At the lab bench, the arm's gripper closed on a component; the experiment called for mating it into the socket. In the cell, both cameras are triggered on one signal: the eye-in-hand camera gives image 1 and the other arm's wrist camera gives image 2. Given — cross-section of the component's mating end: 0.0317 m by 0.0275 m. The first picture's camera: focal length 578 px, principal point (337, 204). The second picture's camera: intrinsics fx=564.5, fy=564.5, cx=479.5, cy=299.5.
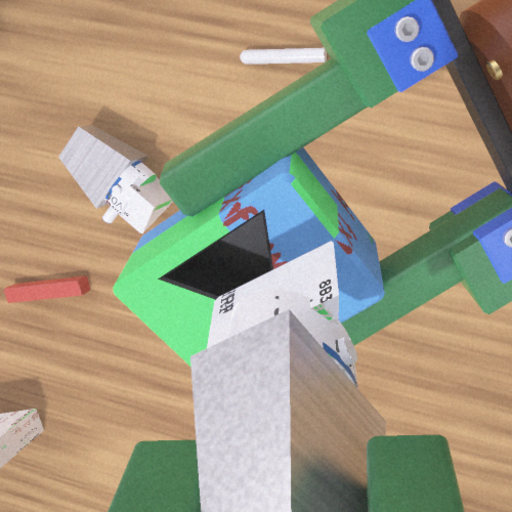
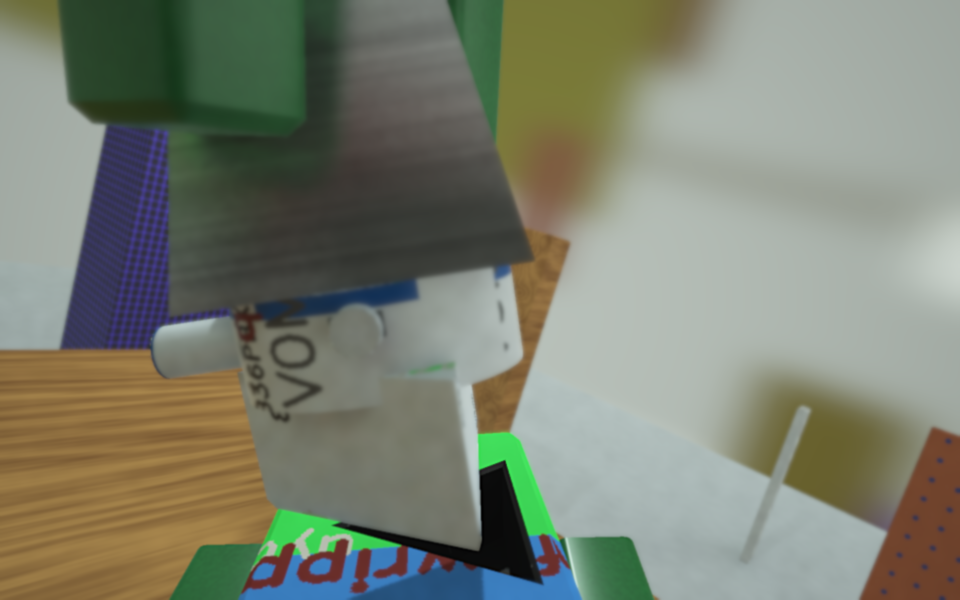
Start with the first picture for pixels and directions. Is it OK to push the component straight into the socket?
Not yet. Swing the component's back end 3.7° to the left and 6.6° nearer to the camera, pivoting on its leading end. Roll it 4.7° anticlockwise, as seen from its back end. Shift the component 15.1 mm to the left and 5.5 mm further from the camera. Then push it straight in.
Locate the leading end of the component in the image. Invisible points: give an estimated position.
(293, 293)
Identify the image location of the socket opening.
(234, 272)
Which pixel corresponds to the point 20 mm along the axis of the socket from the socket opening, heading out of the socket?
(223, 320)
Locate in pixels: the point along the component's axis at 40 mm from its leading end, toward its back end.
(294, 446)
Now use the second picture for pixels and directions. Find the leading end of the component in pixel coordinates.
(409, 488)
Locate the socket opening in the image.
(458, 515)
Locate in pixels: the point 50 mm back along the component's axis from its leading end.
(334, 84)
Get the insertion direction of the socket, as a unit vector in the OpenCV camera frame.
[0.02, 0.98, 0.20]
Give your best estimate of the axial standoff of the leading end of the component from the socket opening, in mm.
13.6 mm
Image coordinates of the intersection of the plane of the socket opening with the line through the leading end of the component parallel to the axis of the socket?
(414, 581)
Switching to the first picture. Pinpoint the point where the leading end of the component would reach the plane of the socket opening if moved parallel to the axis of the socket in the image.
(296, 263)
